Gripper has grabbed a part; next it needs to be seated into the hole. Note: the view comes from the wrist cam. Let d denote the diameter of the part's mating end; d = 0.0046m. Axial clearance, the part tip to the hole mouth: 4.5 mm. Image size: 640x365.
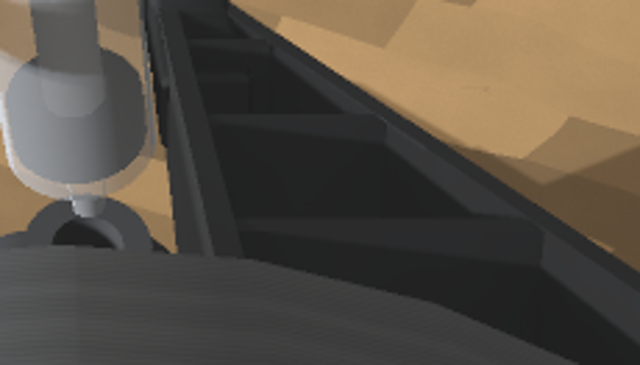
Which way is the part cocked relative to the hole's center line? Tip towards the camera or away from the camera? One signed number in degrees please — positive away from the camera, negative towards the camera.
-1

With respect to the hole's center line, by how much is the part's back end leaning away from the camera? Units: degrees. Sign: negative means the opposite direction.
1

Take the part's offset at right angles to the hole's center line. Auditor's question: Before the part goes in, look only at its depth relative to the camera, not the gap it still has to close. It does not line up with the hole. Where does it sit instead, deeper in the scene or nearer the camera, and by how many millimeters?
Deeper in the scene, 2.4 mm

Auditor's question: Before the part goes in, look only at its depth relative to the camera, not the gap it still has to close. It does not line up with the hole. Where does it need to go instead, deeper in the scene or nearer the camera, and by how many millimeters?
Nearer the camera, 2.4 mm

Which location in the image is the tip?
(89, 205)

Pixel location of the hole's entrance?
(87, 245)

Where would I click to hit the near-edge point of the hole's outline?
(86, 275)

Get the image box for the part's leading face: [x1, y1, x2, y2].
[73, 193, 104, 217]

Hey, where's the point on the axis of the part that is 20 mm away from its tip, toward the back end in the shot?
(73, 87)

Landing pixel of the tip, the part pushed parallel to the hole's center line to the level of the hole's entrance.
(88, 228)
